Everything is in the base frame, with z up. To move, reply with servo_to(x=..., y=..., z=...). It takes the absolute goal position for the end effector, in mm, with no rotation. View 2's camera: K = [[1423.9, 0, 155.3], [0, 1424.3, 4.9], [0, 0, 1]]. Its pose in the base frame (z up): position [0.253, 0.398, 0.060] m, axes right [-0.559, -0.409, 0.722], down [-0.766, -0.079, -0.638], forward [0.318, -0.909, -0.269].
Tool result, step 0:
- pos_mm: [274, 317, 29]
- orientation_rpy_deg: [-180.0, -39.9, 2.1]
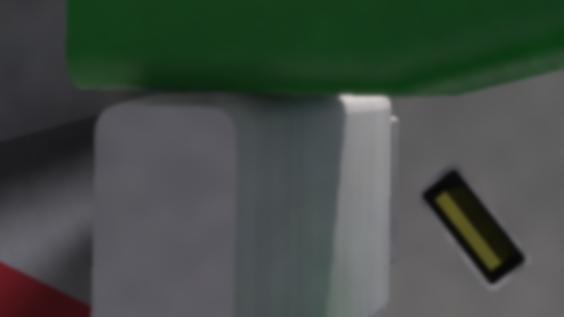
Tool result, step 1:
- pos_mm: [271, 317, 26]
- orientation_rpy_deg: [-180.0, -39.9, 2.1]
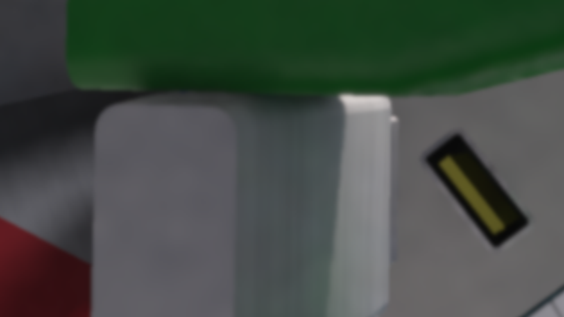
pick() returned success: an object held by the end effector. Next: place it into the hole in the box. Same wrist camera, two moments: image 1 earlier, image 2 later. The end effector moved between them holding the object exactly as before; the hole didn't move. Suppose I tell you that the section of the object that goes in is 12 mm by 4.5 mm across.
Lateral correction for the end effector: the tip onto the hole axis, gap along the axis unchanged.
servo_to(x=268, y=317, z=25)

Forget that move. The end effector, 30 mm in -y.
servo_to(x=271, y=287, z=26)
